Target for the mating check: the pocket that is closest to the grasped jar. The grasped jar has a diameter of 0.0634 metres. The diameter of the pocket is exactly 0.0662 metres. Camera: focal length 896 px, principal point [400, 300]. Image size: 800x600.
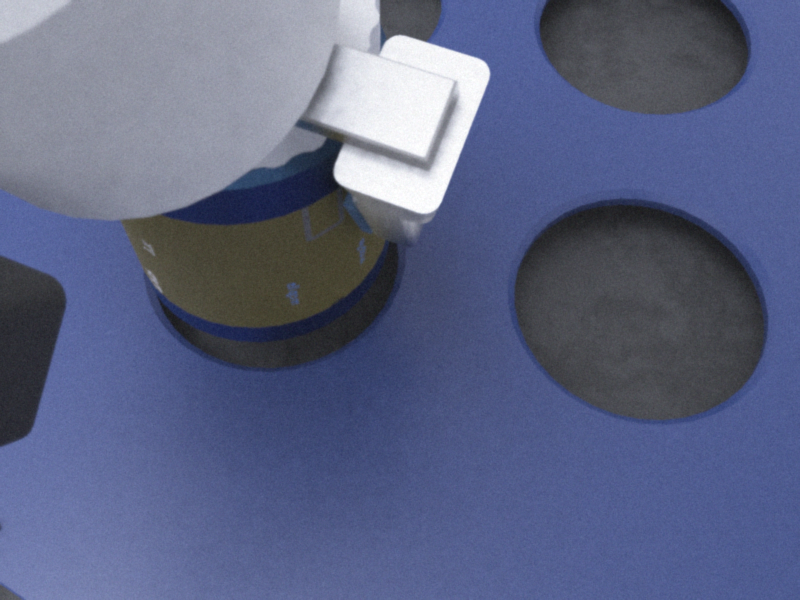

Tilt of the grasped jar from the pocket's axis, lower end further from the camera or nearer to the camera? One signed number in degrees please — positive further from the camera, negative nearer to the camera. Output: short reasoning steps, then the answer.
Lower end at [266, 235]
20 mm back along its center line: [256, 190]
If it were straight, that would be at [256, 190]
The difference has a component of 0.0 px further from the camera
At about 3.39 px/mm, that's 0.0 / 3.39 = 0.0 mm
Its rear end leans asin(0.0 / 20) = 0° that way
So: 0
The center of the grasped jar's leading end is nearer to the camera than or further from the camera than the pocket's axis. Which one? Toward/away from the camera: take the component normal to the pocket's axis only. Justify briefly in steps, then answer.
Lower end at [266, 235], pocket at [275, 252]
Gap along the axis ≈ 9.7 mm
Pushed straight in, it lands at [271, 255]
Its miss has a component of 2.1 px nearer to the camera
Scale that way ≈ 3.15 px/mm
Offset = 2.1 / 3.15 = 0.7 mm
So: nearer
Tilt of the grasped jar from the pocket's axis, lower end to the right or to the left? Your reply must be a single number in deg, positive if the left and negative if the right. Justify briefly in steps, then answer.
Lower end at [266, 235]
20 mm back along its center line: [256, 190]
If it were straight, that would be at [256, 190]
The difference has a component of 0.6 px to the right
At about 4.22 px/mm, that's 0.6 / 4.22 = 0.1 mm
Its rear end leans asin(0.1 / 20) = 0° that way
So: 0
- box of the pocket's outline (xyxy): [152, 154, 398, 364]
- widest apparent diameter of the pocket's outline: 248 px
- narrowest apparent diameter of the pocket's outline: 208 px
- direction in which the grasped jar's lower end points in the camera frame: [-0.01, 0.48, 0.87]
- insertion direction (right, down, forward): [0.00, 0.48, 0.88]
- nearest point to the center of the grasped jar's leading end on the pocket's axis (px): [270, 232]
